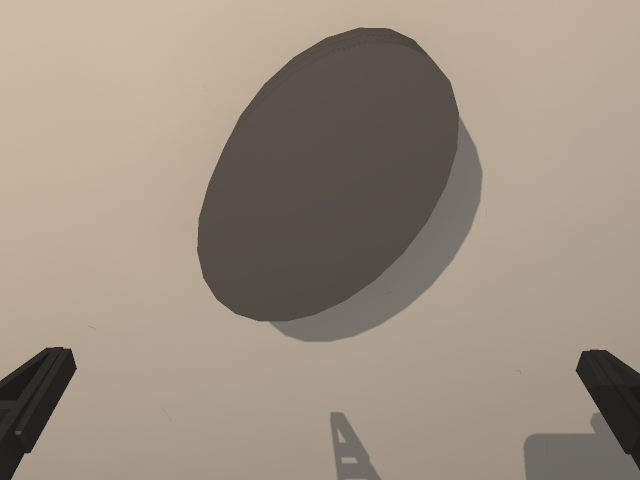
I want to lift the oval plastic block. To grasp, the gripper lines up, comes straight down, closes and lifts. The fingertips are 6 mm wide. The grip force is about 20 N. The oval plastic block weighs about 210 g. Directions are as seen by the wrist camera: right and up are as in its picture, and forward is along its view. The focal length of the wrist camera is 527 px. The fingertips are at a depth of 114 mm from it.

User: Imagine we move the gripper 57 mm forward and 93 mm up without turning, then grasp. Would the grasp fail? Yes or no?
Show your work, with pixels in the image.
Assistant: Open fingertips: (155, 31) and (490, 36)
Their height above the table: 20 mm
Way in: clear.
The fingers overlap it by 13 mm from their tips.
They only catch its edge, so the first finger pushes it aside.
Answer: Yes

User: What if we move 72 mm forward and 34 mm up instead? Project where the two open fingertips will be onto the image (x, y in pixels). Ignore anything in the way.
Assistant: (170, 214) and (478, 217)

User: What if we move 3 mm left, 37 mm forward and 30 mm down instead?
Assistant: (123, 435) and (504, 436)
